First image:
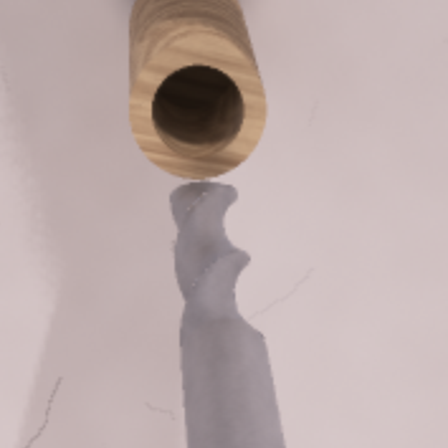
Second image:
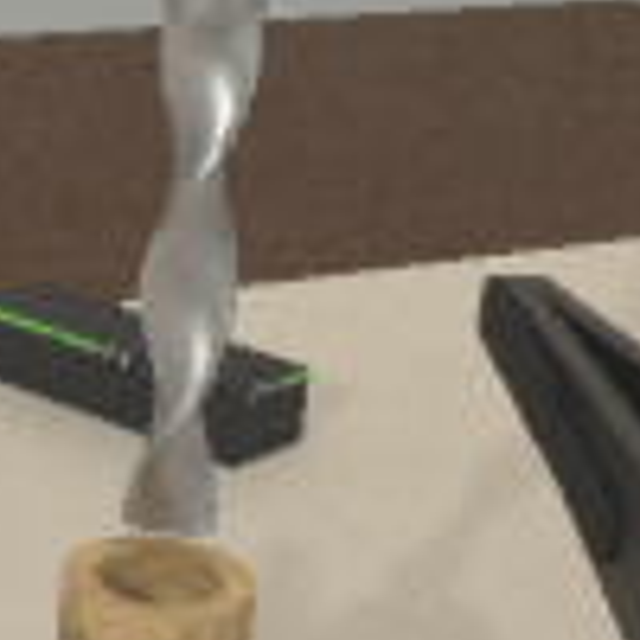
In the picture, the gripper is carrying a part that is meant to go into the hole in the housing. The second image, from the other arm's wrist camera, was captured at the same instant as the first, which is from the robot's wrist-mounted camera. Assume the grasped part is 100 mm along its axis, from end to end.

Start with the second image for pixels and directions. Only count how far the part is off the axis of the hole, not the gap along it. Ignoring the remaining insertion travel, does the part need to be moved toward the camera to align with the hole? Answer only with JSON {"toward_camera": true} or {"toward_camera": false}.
{"toward_camera": true}
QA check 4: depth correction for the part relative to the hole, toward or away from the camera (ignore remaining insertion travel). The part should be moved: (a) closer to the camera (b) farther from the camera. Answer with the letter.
a
